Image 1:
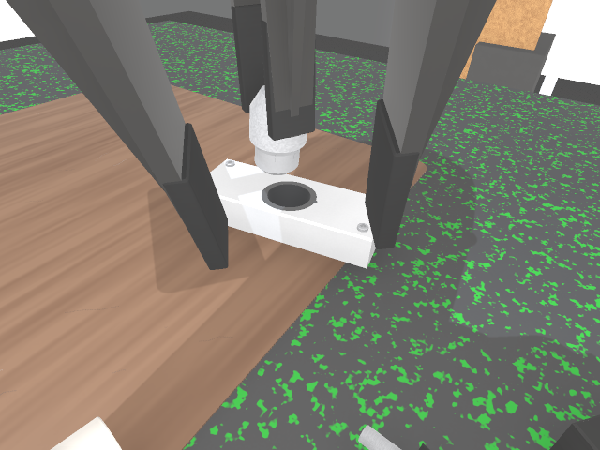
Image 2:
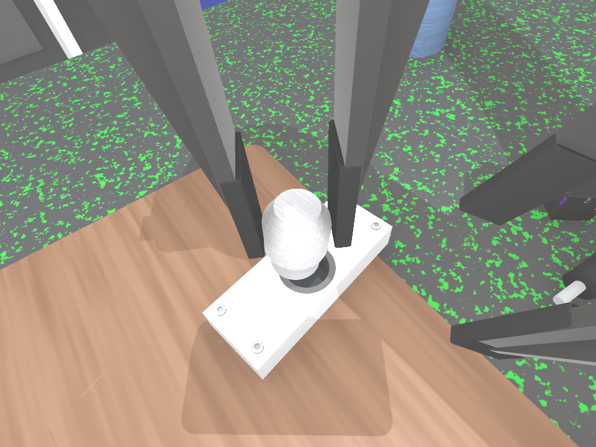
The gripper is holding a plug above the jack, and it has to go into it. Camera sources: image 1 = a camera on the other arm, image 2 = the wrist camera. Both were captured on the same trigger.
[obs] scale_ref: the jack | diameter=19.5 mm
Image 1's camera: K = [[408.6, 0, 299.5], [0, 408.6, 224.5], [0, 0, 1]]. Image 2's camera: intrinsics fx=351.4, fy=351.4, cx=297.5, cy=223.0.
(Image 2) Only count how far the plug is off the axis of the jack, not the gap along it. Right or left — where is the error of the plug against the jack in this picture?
Left
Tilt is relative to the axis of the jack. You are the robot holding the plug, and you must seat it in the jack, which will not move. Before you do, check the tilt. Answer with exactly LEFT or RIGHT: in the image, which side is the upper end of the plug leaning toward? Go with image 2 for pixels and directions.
RIGHT
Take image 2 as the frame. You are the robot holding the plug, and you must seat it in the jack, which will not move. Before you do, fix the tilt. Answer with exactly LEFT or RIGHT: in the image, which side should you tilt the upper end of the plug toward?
LEFT
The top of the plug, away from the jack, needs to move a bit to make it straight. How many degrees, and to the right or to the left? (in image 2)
5° to the left
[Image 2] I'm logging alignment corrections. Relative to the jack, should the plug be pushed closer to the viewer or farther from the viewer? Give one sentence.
It should be pushed farther from the viewer.
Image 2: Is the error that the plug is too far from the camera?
No
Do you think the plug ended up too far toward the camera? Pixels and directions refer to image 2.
Yes
